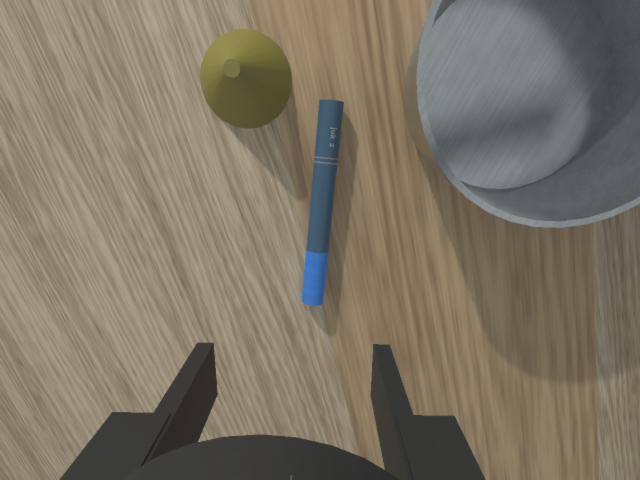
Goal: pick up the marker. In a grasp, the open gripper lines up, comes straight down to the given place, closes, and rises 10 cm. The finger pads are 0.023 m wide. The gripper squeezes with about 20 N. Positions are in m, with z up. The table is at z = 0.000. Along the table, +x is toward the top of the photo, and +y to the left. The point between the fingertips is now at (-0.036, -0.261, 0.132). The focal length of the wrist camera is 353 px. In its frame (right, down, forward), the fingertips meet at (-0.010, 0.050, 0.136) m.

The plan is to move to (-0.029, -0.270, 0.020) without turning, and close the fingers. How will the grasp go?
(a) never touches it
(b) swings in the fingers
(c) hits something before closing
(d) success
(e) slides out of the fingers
a
